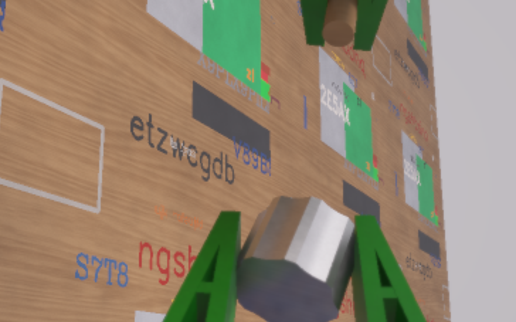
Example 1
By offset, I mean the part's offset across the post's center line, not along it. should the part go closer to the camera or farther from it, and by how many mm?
closer to the camera, 27 mm

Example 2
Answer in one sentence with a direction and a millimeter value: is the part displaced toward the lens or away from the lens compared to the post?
It is displaced 27 mm away from the lens.

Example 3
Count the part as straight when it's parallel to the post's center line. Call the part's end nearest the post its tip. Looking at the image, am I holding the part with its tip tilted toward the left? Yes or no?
No

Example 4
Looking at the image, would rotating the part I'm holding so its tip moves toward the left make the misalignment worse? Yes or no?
No

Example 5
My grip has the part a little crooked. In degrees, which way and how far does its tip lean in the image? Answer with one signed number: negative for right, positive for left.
-10°

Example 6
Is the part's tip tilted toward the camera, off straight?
No.
